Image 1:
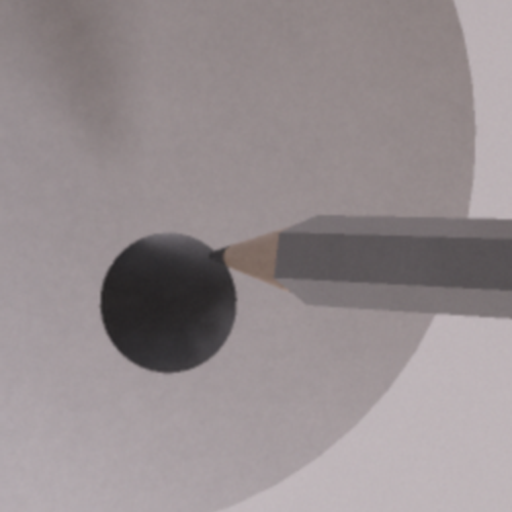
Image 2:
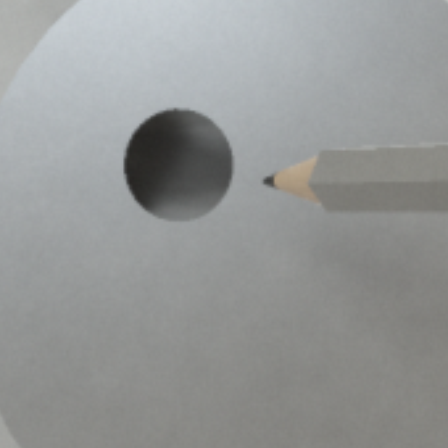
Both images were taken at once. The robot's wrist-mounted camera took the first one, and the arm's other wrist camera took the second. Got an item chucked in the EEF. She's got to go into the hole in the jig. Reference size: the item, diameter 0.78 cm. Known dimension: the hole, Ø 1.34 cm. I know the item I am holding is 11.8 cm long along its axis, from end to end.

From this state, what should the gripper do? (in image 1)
Swing the item's back end 2° toward the top of the picture, pivoting on its leading end. Shift the item 4 mm toward the bottom of the picture. Then push it straight in.
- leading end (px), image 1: [212, 255]
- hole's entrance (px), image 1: [170, 302]
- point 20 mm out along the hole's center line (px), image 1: [290, 302]
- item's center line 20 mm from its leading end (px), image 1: [345, 261]
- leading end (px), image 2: [265, 181]
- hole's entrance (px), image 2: [180, 165]
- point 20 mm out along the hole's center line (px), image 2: [277, 164]
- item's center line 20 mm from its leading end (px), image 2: [364, 179]
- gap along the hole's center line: 11 mm
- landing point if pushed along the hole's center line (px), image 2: [215, 180]
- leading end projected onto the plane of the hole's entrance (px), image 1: [150, 257]
